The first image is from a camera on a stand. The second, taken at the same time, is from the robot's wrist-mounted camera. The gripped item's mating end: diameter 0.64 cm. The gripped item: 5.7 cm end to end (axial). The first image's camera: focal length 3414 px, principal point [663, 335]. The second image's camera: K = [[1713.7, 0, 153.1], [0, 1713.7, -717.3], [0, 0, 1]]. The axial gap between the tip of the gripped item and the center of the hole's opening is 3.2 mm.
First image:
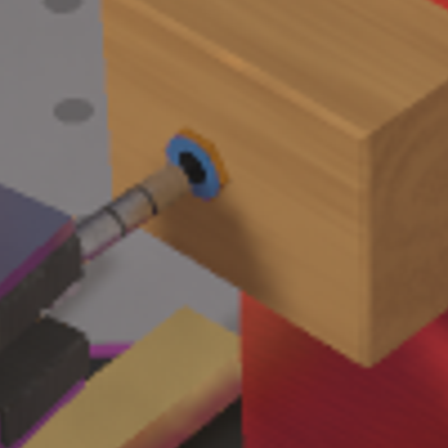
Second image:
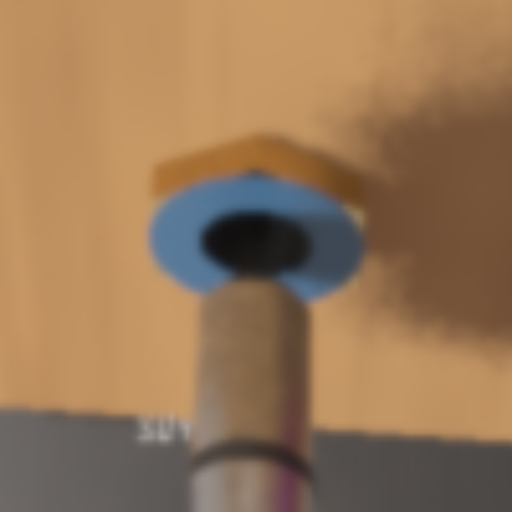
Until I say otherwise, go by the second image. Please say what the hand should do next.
It's lined up and straight, so push it straight in.
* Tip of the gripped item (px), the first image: [180, 176]
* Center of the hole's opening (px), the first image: [192, 167]
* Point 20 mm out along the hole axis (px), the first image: [110, 223]
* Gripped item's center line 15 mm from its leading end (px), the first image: [118, 218]
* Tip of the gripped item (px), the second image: [255, 296]
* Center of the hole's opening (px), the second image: [256, 243]
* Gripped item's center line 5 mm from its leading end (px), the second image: [253, 390]
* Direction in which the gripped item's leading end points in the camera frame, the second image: [0.07, -0.49, 0.87]
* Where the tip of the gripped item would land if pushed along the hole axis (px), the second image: [256, 242]
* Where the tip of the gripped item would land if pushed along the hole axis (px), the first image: [193, 168]
